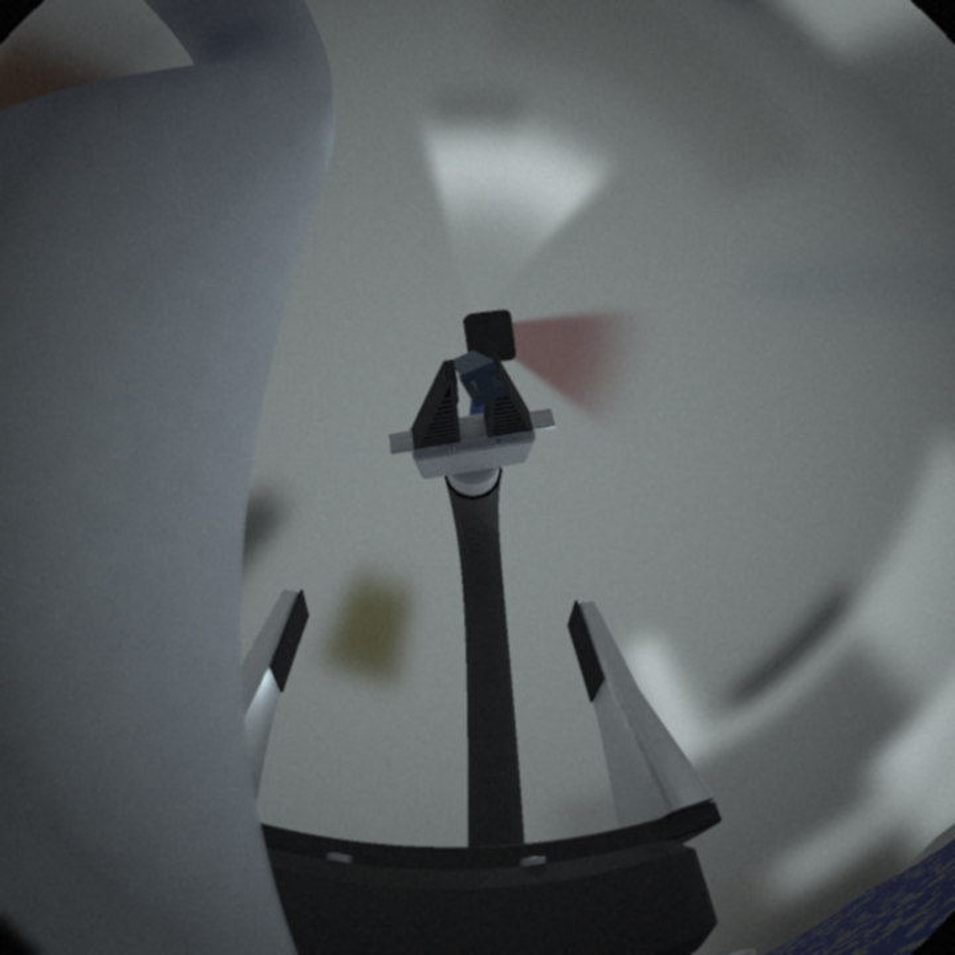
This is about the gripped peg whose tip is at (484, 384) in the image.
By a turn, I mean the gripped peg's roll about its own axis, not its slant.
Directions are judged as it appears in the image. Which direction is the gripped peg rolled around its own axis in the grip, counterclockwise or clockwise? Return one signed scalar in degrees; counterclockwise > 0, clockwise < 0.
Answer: 16
